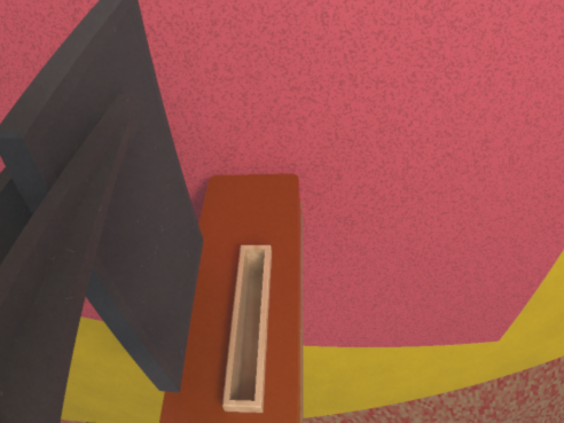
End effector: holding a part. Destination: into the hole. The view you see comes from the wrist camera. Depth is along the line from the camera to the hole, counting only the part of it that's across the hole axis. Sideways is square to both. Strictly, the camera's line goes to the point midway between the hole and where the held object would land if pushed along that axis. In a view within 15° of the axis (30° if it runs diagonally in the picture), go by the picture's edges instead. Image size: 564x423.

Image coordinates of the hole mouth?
[249, 317]
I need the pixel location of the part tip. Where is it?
[183, 310]
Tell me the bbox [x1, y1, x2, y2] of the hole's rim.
[229, 248, 265, 401]
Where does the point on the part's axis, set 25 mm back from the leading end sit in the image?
[166, 275]
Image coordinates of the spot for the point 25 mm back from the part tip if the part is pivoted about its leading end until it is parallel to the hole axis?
[168, 272]
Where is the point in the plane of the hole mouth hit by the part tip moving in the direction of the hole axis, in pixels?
[184, 314]
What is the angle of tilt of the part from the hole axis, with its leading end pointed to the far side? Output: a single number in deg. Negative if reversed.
3
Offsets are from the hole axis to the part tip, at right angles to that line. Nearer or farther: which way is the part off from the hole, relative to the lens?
Farther
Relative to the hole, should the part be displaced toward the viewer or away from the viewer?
Toward the viewer
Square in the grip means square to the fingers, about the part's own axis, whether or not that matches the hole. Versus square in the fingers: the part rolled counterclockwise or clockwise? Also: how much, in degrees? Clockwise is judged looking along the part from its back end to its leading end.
0°
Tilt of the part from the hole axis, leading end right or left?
Right
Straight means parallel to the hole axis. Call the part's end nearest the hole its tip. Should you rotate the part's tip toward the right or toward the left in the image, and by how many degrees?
Toward the left, 2°
